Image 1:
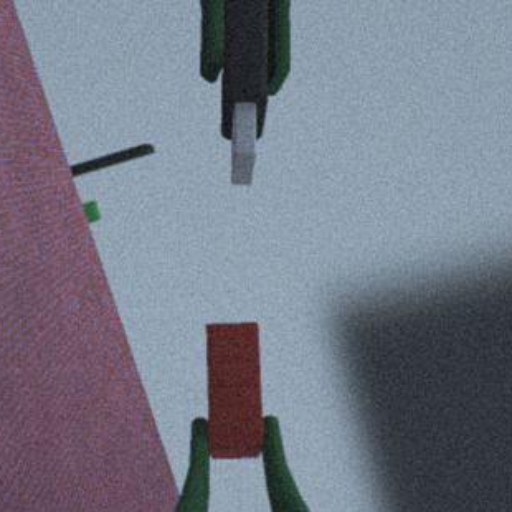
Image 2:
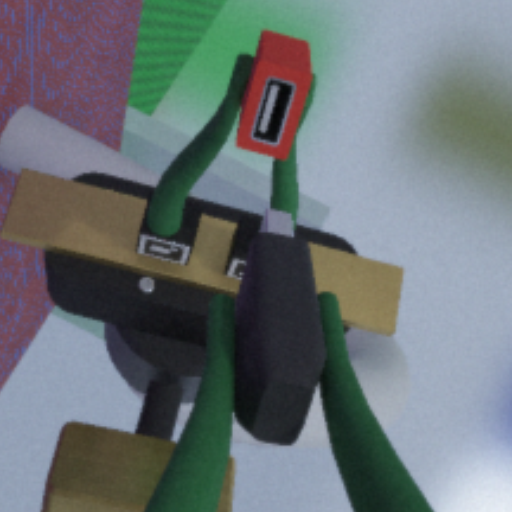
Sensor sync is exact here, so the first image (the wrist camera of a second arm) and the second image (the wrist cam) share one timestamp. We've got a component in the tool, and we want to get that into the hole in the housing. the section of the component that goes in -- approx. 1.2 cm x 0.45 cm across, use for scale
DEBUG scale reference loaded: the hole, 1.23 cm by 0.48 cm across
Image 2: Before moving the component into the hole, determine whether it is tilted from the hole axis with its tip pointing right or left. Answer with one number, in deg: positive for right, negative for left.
-3

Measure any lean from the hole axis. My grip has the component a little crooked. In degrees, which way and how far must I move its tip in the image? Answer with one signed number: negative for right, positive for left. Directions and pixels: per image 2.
-3°

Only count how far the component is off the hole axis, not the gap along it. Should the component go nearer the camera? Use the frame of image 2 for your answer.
Yes

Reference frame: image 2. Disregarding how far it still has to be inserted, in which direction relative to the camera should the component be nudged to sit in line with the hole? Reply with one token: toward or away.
toward

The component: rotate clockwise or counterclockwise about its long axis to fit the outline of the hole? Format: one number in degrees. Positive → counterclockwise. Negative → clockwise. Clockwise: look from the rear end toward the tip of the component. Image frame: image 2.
-2

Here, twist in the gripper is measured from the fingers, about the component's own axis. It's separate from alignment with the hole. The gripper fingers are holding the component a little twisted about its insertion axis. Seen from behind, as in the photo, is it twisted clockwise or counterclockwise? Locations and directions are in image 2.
Clockwise

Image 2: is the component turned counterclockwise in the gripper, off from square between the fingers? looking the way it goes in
no
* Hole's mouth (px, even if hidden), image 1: [231, 336]
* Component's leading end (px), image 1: [243, 170]
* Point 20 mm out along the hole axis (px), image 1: [228, 251]
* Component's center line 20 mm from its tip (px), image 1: [243, 88]
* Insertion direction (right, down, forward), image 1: [0.03, 0.98, -0.21]
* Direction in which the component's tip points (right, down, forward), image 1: [-0.02, 0.97, -0.23]
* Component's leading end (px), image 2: [270, 241]
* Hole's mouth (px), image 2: [273, 111]
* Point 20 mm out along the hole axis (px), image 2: [271, 147]
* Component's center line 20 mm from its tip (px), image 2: [274, 301]
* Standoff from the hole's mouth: 33.0 mm
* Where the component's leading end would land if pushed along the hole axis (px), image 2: [273, 168]
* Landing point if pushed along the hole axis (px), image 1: [249, 318]
